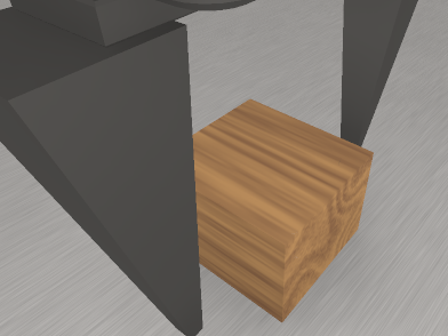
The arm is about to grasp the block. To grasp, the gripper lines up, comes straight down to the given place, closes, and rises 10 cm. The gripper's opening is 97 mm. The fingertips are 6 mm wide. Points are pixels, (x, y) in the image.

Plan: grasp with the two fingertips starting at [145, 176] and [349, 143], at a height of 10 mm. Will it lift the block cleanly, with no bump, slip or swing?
No
